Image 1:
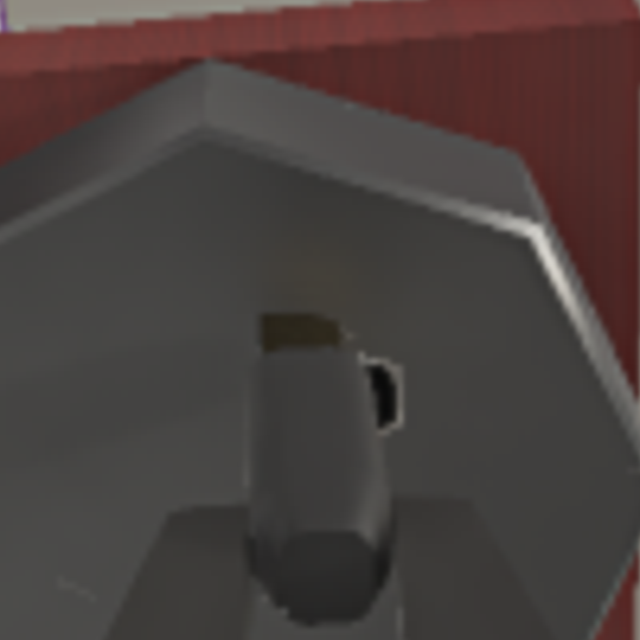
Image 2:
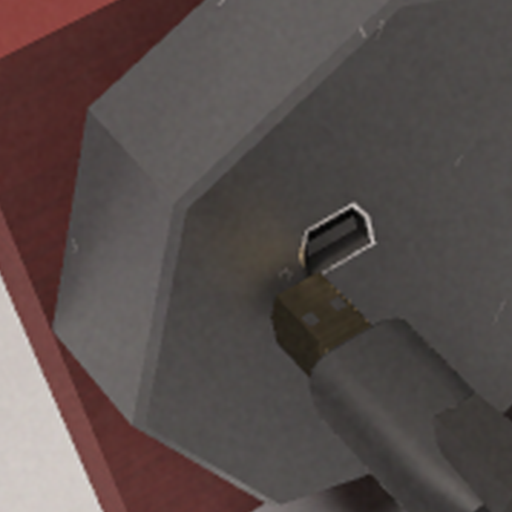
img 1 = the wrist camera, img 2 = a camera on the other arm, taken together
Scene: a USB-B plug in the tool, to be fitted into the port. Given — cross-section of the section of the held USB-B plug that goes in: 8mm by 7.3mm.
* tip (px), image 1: (300, 350)
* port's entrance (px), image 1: (356, 399)
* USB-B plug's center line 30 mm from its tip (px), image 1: (319, 519)
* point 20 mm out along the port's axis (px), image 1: (364, 508)
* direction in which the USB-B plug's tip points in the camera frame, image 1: [-0.05, -0.54, 0.84]
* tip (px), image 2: (301, 303)
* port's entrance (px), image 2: (335, 240)
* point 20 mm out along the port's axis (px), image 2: (437, 347)
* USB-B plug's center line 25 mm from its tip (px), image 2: (427, 436)
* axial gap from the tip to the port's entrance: 1.6 mm
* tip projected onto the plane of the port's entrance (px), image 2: (293, 295)
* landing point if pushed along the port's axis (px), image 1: (300, 342)
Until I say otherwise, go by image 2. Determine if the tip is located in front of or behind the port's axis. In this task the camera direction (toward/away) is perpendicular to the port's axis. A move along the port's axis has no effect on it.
behind
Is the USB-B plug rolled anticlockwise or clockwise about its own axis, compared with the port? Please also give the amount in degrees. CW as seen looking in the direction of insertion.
clockwise, 2 degrees
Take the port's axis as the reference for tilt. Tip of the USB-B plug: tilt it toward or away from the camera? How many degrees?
Toward, 2°
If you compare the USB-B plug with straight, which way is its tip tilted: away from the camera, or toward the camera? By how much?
Away from the camera, 2 degrees
